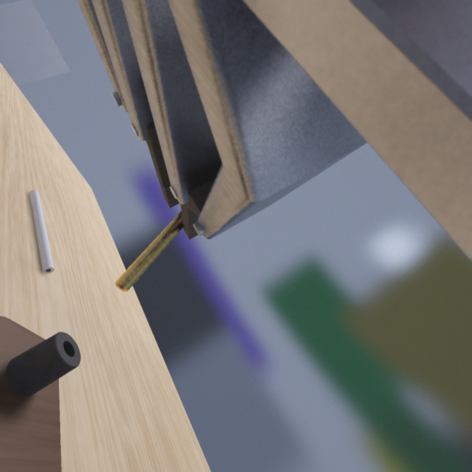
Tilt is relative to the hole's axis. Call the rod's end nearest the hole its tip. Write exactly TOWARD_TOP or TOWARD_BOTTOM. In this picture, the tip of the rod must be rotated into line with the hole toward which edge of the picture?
TOWARD_TOP

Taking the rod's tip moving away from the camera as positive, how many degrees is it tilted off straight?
-17°

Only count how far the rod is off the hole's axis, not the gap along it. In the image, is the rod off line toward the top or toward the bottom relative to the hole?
Toward the top

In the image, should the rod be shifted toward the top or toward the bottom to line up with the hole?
Toward the bottom

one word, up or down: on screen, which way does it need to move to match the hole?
down
